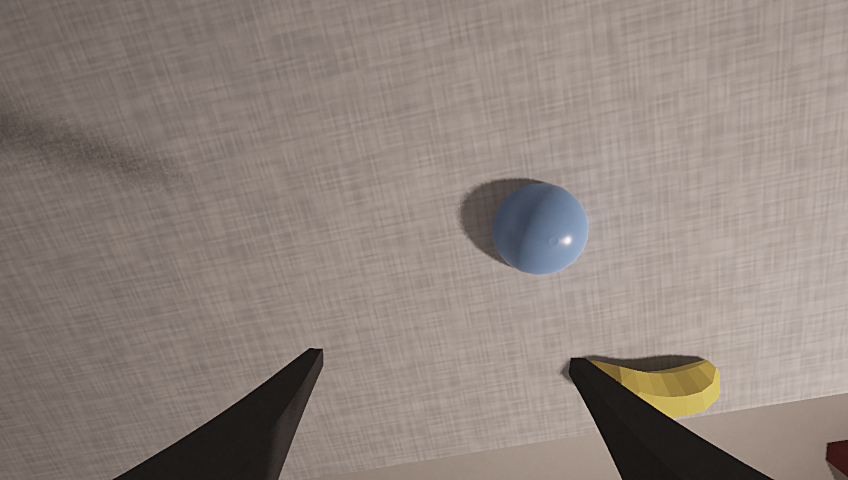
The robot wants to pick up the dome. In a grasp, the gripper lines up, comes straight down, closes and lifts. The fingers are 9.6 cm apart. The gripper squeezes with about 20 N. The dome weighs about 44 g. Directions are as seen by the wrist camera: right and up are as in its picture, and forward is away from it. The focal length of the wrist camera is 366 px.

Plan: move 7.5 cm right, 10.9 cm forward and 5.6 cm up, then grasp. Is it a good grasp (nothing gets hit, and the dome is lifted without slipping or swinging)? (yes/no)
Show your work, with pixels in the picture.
Open fingertips: (475, 224) and (615, 229)
Their height above the table: 1.0 cm
Way in: clear.
The fingers overlap it by 2.3 cm from their tips.
Width at the pads: 6.2 cm
Once gripped, the pads press on it about 20° from head-on.
Weight: about 44 g
Center of mass: (543, 233), 0.4 cm horizontally from the middle of where it's gripped
The pads can hold that.
Answer: yes
